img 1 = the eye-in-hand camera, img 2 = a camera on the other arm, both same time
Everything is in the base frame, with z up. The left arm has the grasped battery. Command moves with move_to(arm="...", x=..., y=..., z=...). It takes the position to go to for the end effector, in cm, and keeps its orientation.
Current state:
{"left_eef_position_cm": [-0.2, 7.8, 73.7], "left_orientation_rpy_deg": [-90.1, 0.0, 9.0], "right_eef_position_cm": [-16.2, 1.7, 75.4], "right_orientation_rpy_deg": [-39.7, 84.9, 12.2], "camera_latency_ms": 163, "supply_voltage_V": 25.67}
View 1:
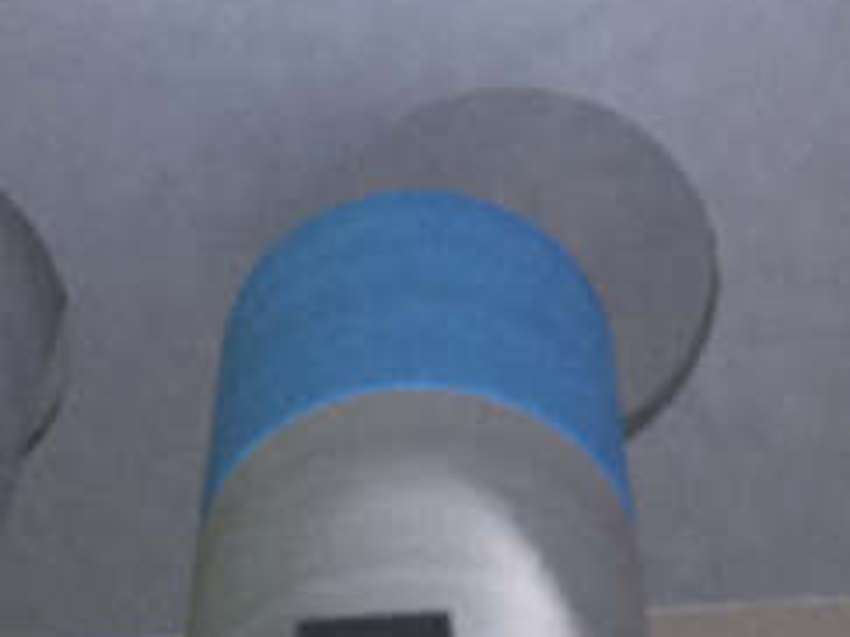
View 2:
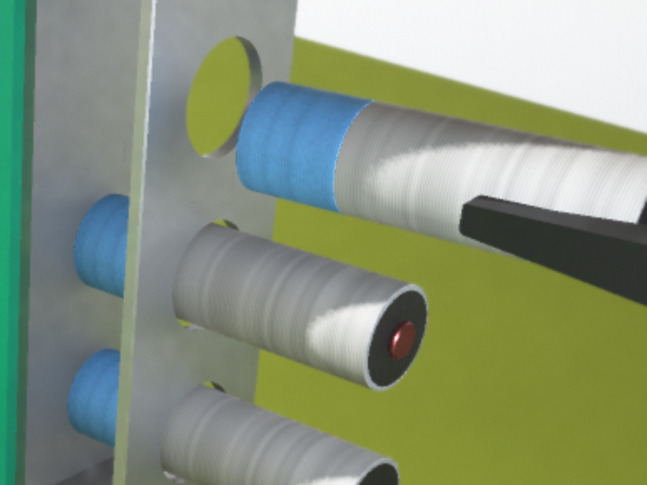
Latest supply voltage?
25.67 V
